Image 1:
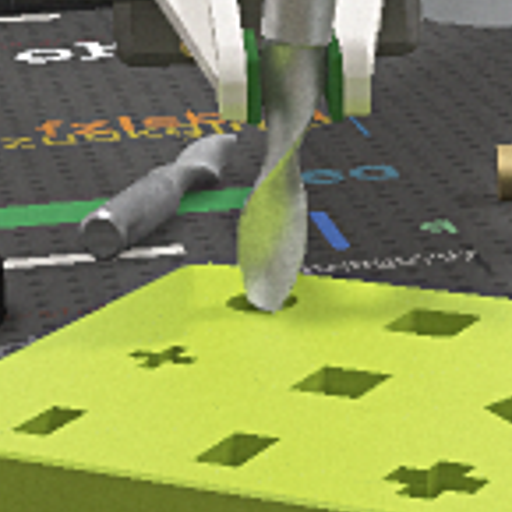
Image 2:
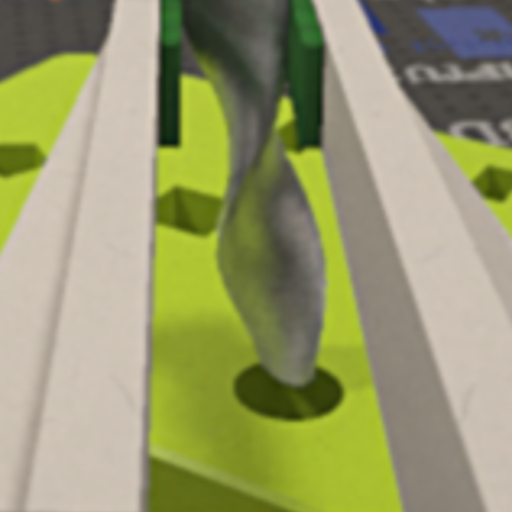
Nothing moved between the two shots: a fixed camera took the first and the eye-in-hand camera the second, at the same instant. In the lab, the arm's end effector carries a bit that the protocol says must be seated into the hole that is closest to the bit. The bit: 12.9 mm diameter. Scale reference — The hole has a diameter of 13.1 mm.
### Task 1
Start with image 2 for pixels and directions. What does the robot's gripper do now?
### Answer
Tilt the bit's top 9 degrees right, pivoting on its leading end. Shift the bit 4.2 mm to the near side. Then push it straight in.
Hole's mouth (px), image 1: (262, 301)
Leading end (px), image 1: (263, 300)
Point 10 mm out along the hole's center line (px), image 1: (260, 249)
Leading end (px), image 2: (284, 358)
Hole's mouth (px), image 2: (288, 389)
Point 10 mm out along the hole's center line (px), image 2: (290, 312)
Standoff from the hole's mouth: 1.5 mm
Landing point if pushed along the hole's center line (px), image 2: (284, 370)
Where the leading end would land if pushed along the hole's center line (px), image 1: (264, 308)
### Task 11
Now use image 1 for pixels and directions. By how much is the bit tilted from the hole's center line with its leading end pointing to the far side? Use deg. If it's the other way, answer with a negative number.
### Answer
1
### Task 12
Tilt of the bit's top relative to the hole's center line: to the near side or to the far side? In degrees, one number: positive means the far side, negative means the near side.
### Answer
-1
